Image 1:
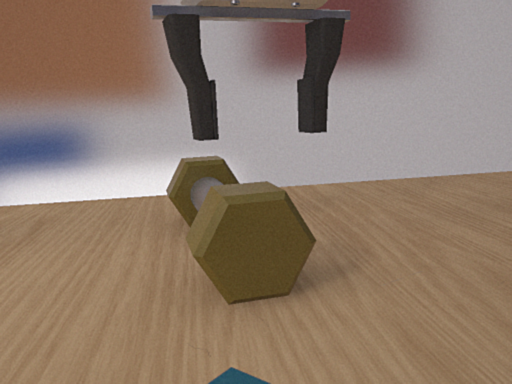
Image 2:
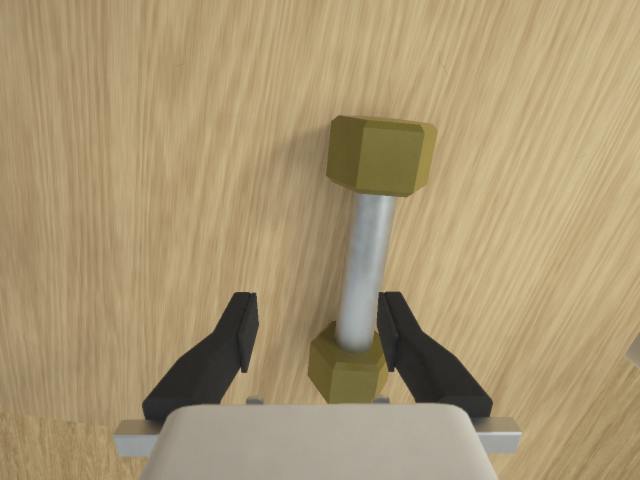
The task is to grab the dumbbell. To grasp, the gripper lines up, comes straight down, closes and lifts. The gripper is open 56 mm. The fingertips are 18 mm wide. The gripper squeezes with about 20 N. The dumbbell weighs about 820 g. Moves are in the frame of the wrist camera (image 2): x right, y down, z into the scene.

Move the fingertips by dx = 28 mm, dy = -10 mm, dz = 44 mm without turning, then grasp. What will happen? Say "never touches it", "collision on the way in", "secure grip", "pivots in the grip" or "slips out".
secure grip

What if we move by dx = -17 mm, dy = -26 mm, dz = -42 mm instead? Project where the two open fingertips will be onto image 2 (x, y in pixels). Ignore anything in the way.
[188, 258] and [349, 258]

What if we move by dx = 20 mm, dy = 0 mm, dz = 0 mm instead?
[300, 309] and [419, 308]

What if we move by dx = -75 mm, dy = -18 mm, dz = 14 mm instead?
[115, 267] and [225, 266]
